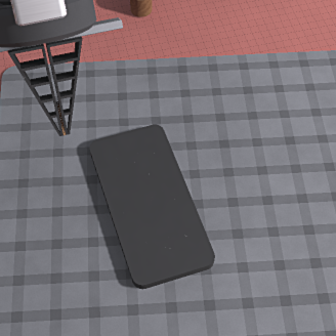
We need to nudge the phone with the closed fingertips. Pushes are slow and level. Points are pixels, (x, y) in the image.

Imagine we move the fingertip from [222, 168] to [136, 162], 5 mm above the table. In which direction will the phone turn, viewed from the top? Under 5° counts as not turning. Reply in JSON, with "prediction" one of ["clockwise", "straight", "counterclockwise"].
{"prediction": "counterclockwise"}
